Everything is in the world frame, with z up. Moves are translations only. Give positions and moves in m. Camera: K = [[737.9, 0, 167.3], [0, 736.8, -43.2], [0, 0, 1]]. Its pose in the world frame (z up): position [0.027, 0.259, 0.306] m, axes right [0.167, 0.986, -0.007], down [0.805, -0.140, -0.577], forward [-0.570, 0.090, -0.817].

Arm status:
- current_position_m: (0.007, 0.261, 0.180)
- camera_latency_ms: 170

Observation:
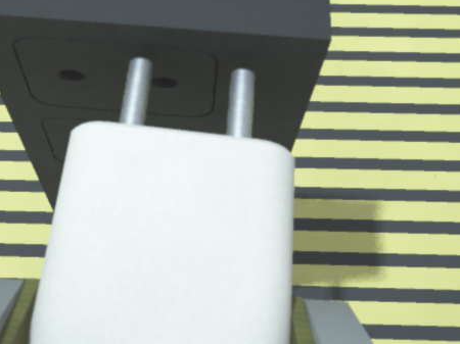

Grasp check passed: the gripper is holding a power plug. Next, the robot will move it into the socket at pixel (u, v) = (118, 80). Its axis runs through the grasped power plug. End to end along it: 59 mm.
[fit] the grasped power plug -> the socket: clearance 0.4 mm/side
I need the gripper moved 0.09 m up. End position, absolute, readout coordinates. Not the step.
(0.007, 0.261, 0.270)
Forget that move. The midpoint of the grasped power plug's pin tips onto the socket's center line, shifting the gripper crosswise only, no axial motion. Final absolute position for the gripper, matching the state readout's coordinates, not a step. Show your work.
Now at (0.007, 0.261, 0.180)
Move by (-0.004, -0.015, -0.013)
x: 0.007 - 0.004 = 0.003
y: 0.261 - 0.015 = 0.246
z: 0.180 - 0.013 = 0.167
Final answer: (0.003, 0.246, 0.167)
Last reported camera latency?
170 ms
